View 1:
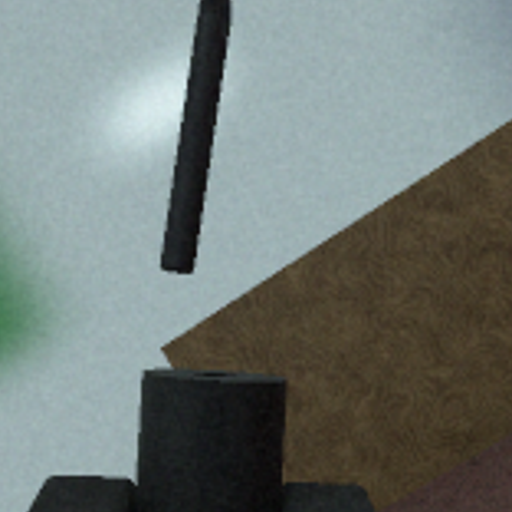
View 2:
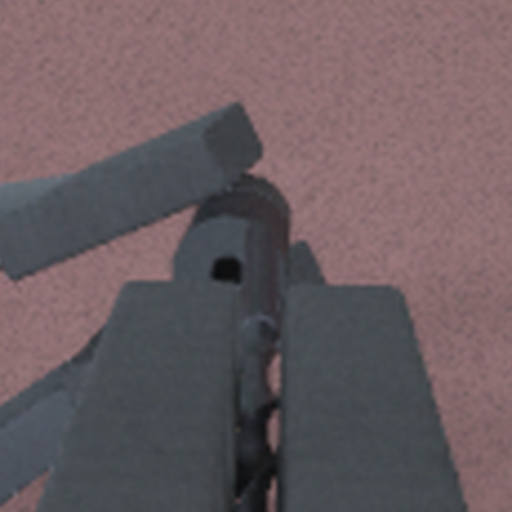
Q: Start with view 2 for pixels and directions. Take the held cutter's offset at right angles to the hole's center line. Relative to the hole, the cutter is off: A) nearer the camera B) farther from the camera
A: A

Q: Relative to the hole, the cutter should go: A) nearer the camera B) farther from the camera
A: B

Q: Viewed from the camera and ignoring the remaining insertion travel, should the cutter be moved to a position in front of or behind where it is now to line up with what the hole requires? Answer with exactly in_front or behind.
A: behind

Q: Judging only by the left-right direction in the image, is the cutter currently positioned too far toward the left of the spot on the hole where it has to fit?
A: No

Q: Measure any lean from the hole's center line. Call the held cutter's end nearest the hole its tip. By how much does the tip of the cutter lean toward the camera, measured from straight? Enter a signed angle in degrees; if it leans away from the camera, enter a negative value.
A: 3°

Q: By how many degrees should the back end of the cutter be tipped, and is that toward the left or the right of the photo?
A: 4°, toward the left.

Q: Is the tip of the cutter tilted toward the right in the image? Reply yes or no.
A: no
